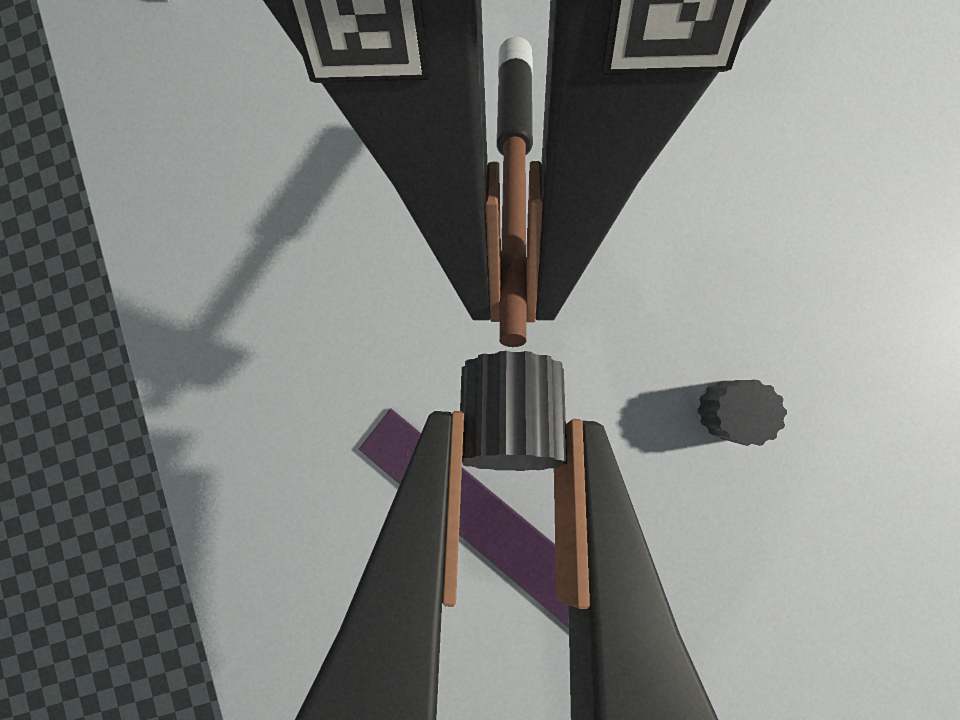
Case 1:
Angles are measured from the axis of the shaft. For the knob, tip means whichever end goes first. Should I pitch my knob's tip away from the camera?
Yes.
